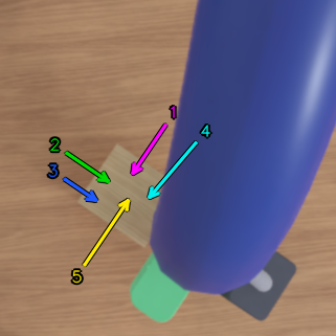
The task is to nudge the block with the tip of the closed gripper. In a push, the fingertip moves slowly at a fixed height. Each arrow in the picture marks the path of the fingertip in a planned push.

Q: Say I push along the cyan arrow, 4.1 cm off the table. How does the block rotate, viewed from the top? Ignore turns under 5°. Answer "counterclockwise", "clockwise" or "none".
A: clockwise
